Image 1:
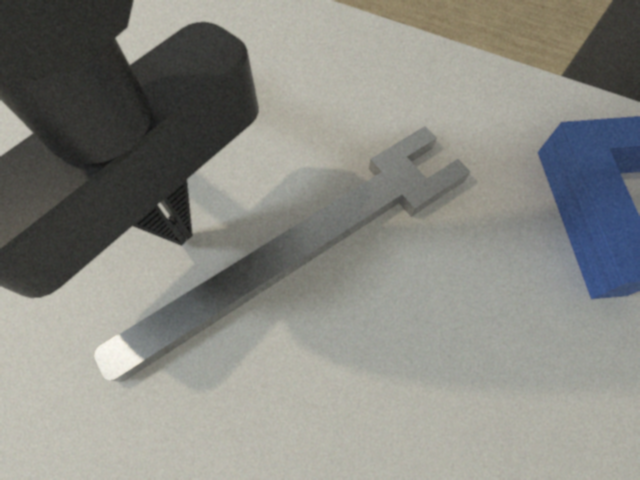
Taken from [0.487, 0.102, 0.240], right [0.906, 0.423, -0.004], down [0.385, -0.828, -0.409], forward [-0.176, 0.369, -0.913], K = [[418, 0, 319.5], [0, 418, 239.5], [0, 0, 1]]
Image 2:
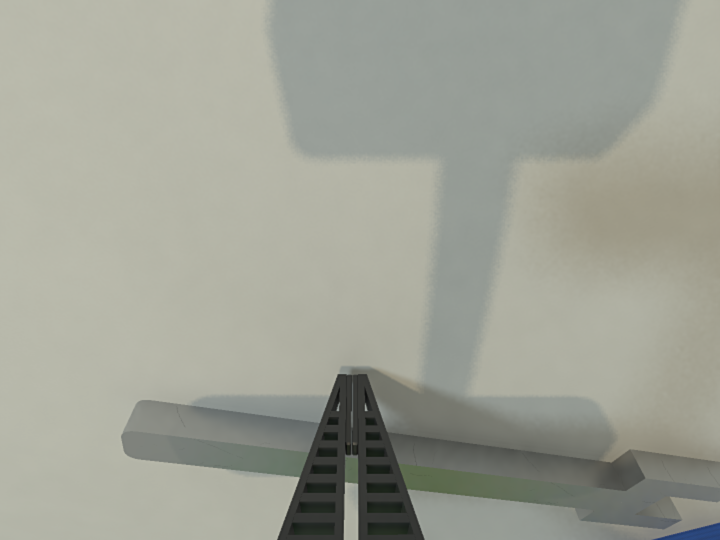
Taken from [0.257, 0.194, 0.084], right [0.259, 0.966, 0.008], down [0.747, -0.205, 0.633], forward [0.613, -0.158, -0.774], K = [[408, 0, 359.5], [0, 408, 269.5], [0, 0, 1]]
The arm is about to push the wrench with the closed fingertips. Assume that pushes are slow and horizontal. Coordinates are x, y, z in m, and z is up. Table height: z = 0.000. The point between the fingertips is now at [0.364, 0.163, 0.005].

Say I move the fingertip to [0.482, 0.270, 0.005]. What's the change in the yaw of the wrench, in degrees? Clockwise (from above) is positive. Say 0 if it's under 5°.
9

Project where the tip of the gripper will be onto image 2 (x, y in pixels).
[646, 490]

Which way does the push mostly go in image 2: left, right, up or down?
right

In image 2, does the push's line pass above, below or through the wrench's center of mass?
Above it
